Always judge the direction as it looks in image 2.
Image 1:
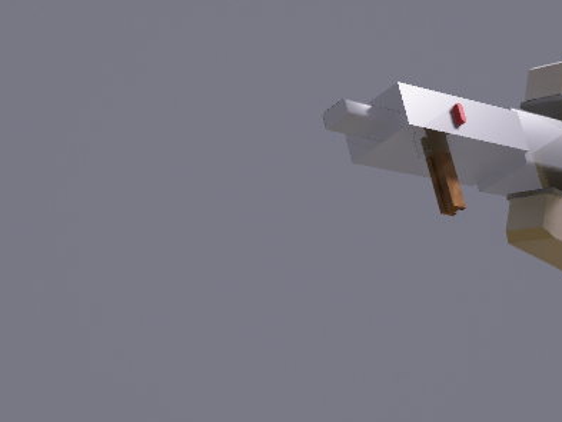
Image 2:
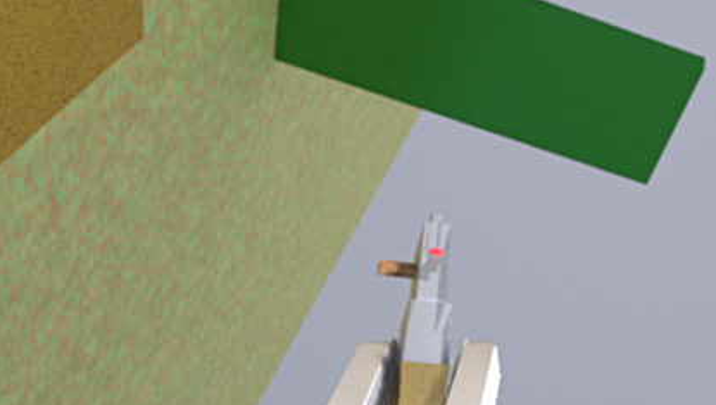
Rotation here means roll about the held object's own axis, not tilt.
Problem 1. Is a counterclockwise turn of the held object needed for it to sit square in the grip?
yes
